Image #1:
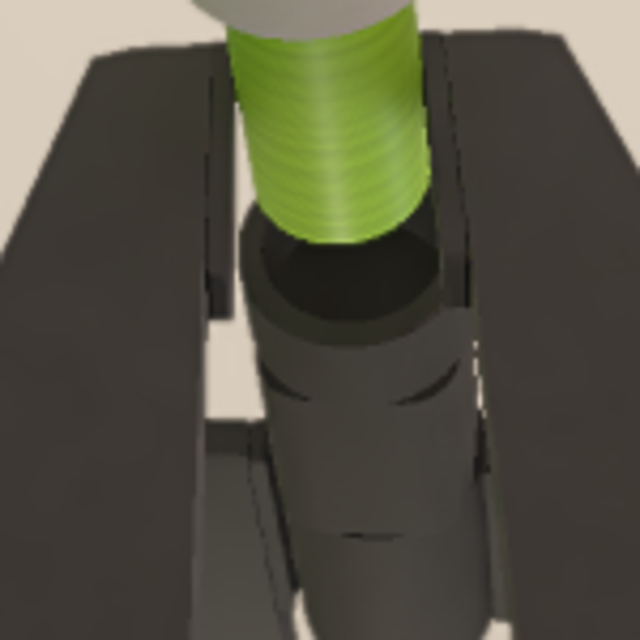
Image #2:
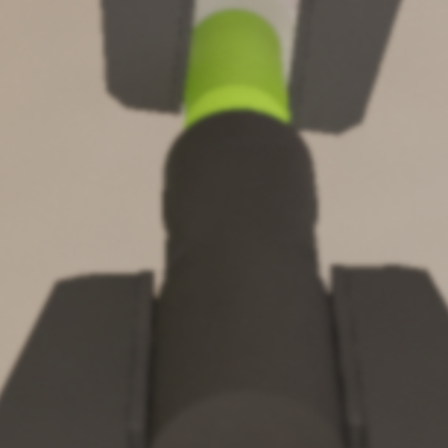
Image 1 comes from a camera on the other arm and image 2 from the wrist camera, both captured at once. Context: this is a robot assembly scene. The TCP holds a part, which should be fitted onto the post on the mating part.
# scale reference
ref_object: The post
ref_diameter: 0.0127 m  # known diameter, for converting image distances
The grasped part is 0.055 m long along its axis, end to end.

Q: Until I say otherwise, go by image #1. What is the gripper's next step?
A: It's lined up and straight, so slide it straight on.
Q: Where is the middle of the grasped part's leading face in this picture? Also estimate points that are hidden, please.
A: (353, 242)
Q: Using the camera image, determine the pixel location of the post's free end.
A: (343, 184)
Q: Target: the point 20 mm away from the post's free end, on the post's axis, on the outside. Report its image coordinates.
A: (363, 336)
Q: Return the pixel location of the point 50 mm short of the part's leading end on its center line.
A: (396, 566)
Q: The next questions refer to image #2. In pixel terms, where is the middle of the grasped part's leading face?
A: (239, 174)
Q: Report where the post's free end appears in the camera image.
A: (236, 141)
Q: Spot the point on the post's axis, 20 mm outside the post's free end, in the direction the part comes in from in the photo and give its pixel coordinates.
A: (239, 226)
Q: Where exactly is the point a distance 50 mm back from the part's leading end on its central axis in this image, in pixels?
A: (246, 440)
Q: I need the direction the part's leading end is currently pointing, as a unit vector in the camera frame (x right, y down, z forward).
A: [-0.02, -0.43, 0.90]
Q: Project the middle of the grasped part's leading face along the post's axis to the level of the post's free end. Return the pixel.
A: (238, 144)
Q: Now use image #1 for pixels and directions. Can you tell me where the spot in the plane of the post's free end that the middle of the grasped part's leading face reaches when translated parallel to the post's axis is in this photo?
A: (345, 181)
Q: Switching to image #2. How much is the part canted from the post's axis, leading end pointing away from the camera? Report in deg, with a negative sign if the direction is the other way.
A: 0.0
